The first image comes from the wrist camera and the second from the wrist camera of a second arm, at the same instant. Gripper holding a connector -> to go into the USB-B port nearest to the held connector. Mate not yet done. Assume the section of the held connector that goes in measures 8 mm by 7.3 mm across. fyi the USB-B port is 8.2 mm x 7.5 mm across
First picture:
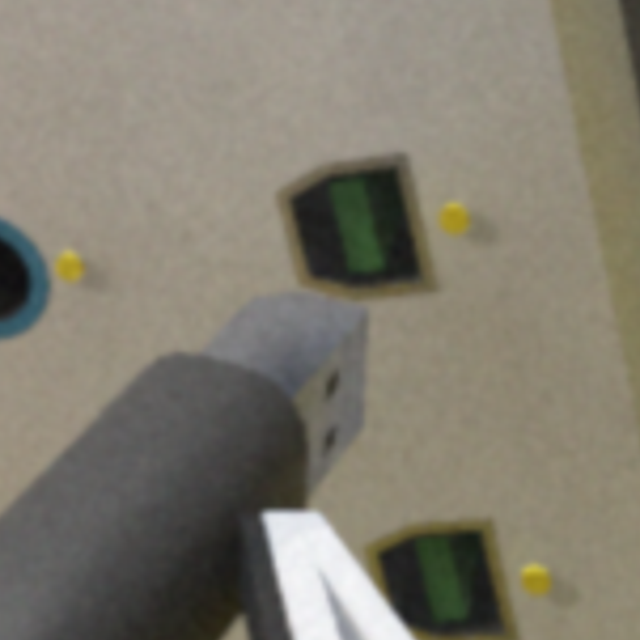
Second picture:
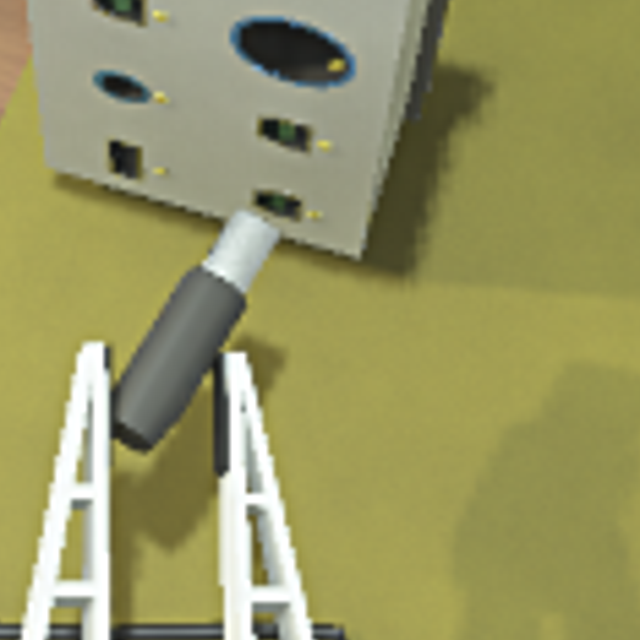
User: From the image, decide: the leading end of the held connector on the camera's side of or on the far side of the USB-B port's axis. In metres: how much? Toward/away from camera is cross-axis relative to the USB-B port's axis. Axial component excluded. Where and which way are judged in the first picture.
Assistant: far side, 0.001 m
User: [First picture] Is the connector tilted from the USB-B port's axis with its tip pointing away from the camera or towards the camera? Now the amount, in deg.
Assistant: towards, 6°
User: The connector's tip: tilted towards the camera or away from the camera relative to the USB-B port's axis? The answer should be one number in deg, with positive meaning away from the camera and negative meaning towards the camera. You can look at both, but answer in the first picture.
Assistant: -6
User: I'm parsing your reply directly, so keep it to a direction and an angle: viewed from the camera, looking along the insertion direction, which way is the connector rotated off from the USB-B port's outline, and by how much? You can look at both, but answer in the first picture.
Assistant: clockwise 16°
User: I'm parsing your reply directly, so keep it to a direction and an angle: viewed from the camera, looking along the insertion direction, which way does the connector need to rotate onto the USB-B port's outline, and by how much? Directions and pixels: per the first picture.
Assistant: counterclockwise 16°
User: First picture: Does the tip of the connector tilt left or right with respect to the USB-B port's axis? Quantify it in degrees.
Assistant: right, 10°
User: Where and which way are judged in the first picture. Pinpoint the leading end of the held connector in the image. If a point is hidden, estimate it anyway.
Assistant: (309, 351)
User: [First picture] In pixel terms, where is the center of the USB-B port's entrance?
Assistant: (354, 230)
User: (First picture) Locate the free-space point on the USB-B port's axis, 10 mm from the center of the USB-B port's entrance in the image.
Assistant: (325, 296)
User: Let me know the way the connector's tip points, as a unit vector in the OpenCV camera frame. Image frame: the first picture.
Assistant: [0.50, -0.36, 0.79]
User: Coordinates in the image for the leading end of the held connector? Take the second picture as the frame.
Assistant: (254, 225)
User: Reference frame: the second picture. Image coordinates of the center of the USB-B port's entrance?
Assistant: (284, 133)
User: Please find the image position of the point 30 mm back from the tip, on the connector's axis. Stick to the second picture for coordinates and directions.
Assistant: (155, 388)
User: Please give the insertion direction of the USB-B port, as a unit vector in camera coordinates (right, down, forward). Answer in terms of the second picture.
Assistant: [0.29, -0.82, 0.49]
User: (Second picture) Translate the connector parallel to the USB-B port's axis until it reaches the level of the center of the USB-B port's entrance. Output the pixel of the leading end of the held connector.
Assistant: (284, 135)
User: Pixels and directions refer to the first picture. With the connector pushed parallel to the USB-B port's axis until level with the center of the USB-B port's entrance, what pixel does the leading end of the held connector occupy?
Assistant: (356, 241)
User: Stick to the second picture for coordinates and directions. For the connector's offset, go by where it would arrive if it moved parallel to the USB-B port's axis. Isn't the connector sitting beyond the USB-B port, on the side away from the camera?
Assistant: Yes
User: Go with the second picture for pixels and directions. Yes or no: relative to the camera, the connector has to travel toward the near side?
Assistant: Yes
